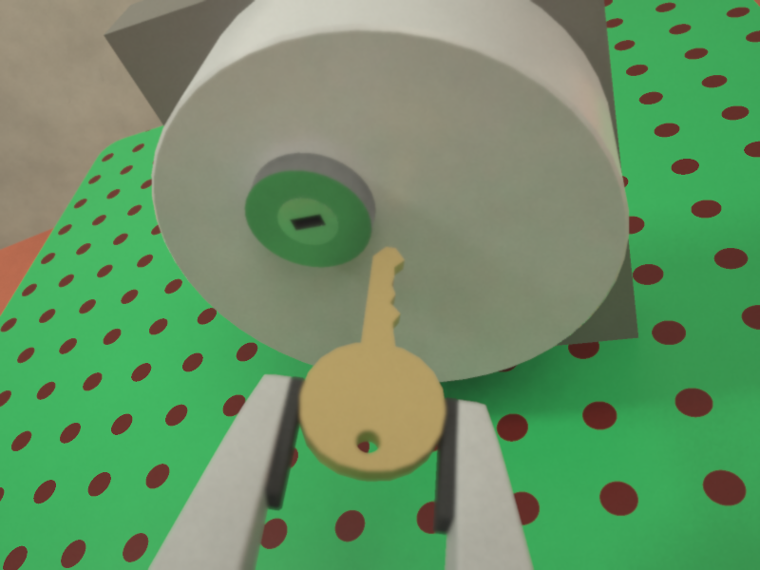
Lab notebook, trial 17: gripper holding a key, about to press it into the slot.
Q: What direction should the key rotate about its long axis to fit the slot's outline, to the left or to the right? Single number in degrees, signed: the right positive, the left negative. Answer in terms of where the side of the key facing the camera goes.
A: -24

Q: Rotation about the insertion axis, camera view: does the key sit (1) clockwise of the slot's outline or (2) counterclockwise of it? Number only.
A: 1

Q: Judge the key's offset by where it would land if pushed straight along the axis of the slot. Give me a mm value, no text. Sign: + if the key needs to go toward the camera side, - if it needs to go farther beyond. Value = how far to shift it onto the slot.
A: 1.6

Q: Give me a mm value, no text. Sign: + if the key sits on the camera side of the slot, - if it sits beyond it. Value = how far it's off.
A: -1.6

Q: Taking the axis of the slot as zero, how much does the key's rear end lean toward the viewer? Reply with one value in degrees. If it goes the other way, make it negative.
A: -1

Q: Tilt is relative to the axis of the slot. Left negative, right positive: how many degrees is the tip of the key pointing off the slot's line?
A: -2°

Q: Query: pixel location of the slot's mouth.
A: (307, 222)

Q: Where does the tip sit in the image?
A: (390, 252)

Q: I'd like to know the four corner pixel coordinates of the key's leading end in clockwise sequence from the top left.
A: (385, 246), (395, 248), (394, 257), (384, 256)

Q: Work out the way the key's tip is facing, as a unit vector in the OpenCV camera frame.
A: [0.11, -0.74, 0.66]

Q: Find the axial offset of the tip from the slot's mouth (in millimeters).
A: 1.2

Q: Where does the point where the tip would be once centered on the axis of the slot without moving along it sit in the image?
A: (306, 226)

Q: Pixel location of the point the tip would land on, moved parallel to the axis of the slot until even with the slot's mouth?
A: (390, 248)
